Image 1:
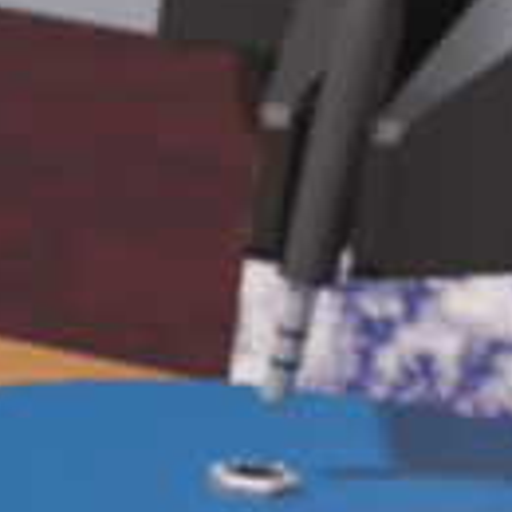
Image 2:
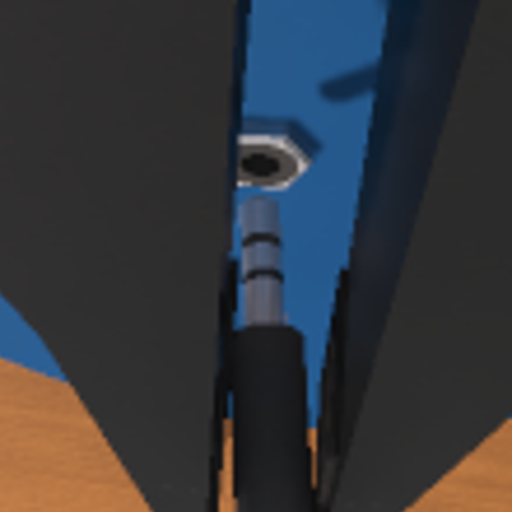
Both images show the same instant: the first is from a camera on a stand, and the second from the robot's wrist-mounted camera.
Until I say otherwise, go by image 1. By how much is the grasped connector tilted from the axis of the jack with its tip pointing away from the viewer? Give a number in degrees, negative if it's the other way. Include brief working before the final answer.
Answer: Tip at (274, 402)
30 mm back along its center line: (342, 133)
If it were straight, that would be at (310, 127)
The difference has a component of 0.9 px toward the viewer
At about 2.13 px/mm, that's 0.9 / 2.13 = 0.4 mm
Its back end leans asin(0.4 / 30) = 1° that way, so its tip points away from the viewer
So: 1

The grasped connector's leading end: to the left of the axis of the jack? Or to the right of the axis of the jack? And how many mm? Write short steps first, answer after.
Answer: Tip at (274, 402), jack at (254, 471)
Gap along the axis ≈ 6.7 mm
Pushed straight in, it lands at (267, 462)
Its miss has a component of 11.3 px to the right
Scale that way ≈ 9.27 px/mm
Offset = 11.3 / 9.27 = 1.2 mm
So: Right, 1.2 mm

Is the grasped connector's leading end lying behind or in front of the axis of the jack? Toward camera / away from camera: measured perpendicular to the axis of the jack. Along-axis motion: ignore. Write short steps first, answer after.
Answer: Image 1: tip at (274, 402), jack at (254, 471)
Image 2: tip at (259, 202), jack at (260, 165)
Let g be the gap along the axis, d the offset away from image 1's camera, and s the offset to the right in image 1
s ≈ 1.2 mm
In image 1 it looks 7.6 mm out along the axis: 0.96 g + 0.27 d = 7.6
In image 2 it looks 3.3 mm out along the axis: 0.84 g - 0.53 d - 0.12 s = 3.3
Solving: g = 6.7 mm, d = 4.2 mm
So: Behind

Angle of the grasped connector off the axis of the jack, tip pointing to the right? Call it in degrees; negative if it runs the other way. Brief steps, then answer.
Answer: Tip at (274, 402)
30 mm back along its center line: (342, 133)
If it were straight, that would be at (310, 127)
The difference has a component of 32.9 px to the right
At about 9.5 px/mm, that's 32.9 / 9.5 = 3.5 mm
Its back end leans asin(3.5 / 30) = 7° that way, so its tip points to the left
So: -7
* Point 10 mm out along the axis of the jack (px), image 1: (266, 381)
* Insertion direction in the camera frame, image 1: [-0.06, 0.90, 0.43]
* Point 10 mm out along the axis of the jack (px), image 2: (251, 258)
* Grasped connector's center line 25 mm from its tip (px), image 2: (271, 457)
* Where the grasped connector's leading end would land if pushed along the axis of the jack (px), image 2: (265, 139)
